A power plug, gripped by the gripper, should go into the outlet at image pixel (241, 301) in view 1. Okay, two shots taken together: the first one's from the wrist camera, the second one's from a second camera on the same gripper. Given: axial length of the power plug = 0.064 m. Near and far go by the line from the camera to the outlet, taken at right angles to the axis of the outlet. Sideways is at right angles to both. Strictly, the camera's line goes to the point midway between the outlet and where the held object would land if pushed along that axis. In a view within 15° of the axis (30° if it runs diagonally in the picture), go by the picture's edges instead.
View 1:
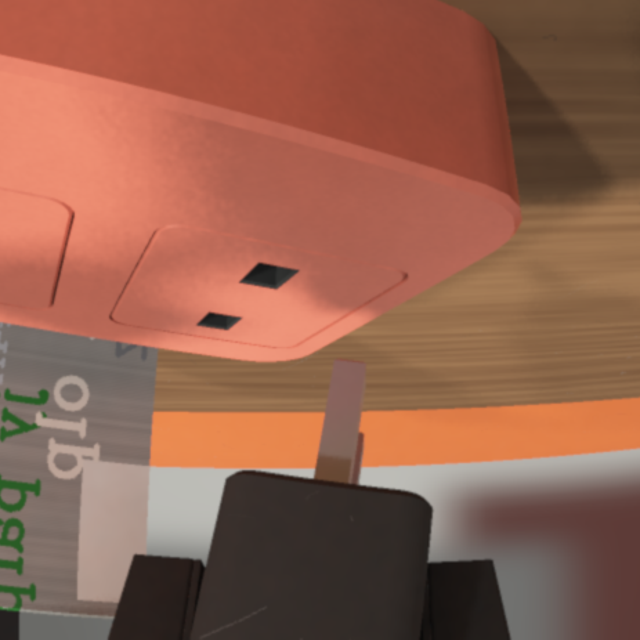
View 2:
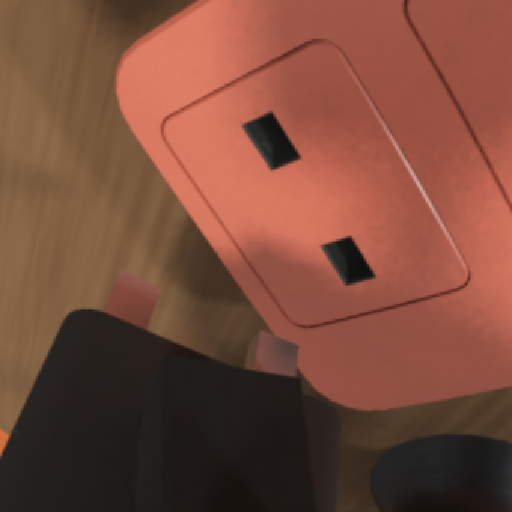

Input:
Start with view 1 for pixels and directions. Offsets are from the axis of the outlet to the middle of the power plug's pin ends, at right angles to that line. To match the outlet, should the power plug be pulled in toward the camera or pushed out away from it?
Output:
Pulled in
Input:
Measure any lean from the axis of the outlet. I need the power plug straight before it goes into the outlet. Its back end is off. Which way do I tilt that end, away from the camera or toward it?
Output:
Away from the camera.
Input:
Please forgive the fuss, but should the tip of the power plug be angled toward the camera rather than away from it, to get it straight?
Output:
Yes
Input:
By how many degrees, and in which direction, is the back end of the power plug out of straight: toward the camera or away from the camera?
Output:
14°, toward the camera
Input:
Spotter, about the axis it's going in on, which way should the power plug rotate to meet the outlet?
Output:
Clockwise
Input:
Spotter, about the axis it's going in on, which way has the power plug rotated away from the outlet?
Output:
Counterclockwise
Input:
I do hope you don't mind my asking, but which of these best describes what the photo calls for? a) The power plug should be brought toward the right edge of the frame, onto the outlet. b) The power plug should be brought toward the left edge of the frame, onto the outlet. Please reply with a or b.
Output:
b
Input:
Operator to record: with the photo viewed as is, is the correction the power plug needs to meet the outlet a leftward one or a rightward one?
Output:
Leftward
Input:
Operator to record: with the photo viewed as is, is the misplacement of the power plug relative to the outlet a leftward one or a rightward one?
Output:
Rightward
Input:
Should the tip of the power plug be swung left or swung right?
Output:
It should be swung left.
